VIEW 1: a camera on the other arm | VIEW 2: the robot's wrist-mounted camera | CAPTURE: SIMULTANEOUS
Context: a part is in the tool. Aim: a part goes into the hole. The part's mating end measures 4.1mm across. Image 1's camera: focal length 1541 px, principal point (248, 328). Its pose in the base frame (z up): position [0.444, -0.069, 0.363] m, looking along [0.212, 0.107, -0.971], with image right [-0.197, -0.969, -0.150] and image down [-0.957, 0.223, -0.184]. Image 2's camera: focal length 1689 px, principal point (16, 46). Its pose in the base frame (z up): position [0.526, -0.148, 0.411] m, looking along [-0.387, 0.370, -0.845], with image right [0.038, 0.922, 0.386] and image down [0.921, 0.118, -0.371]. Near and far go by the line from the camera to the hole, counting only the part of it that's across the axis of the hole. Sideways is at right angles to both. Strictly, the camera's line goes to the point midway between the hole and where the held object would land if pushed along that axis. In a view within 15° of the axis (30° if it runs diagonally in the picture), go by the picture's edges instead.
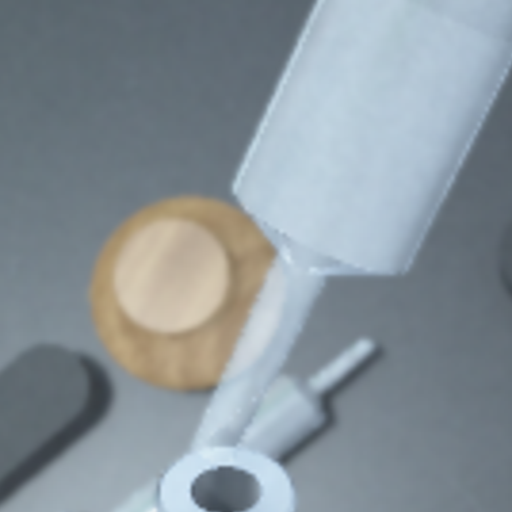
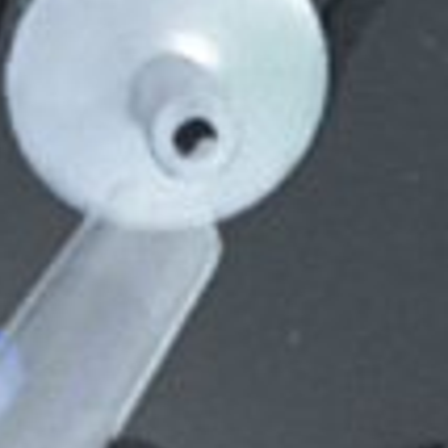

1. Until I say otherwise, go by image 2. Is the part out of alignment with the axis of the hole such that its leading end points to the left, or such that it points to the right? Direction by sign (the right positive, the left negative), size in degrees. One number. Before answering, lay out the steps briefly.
Leading end at (211, 151)
50 mm back along its center line: (52, 391)
If it were straight, that would be at (308, 344)
The difference has a component of 253.3 px to the left
At about 10.75 px/mm, that's 253.3 / 10.75 = 23.6 mm
Its tail end leans asin(23.6 / 50) = 28° that way, so its leading end points to the right
Answer: 28
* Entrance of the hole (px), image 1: (226, 490)
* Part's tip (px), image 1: (212, 452)
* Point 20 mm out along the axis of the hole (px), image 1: (227, 284)
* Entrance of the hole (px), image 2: (195, 139)
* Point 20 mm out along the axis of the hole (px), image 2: (225, 201)
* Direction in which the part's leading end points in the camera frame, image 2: [0.39, -0.40, 0.83]
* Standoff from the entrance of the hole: 4.3 mm
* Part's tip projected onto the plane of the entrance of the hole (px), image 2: (204, 139)
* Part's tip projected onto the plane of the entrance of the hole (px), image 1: (212, 493)
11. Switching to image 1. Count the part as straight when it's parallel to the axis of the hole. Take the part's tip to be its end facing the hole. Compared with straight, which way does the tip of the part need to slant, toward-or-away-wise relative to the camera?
Away from the camera
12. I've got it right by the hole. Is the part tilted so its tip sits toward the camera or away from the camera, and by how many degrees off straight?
Tip toward the camera, 16°
